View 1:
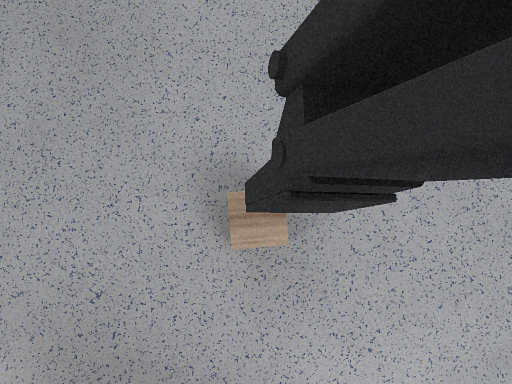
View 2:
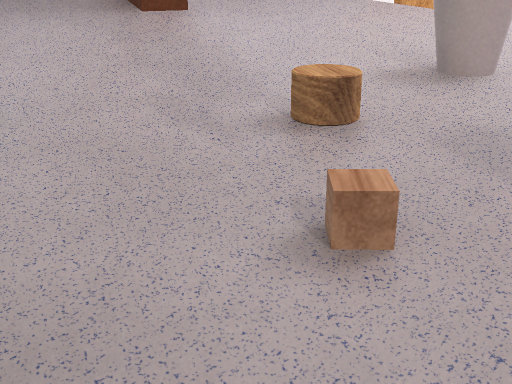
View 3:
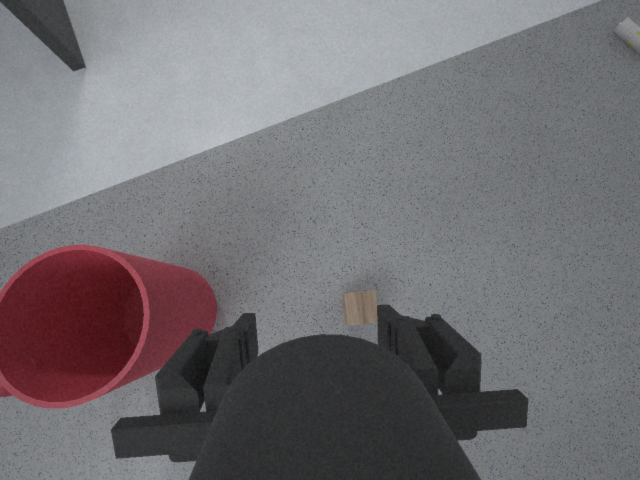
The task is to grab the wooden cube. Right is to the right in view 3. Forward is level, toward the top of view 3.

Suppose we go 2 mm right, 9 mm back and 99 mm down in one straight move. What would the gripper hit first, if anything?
The wooden cube
